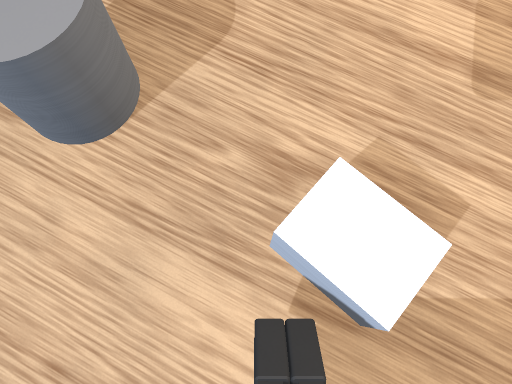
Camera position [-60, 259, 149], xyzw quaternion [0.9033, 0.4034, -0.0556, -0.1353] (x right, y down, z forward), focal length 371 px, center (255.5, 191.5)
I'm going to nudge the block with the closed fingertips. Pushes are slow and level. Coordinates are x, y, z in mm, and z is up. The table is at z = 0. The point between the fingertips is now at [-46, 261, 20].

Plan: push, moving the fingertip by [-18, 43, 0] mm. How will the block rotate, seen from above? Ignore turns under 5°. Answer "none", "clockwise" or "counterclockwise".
clockwise

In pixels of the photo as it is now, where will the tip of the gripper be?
[336, 207]

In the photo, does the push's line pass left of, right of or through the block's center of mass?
Left of it
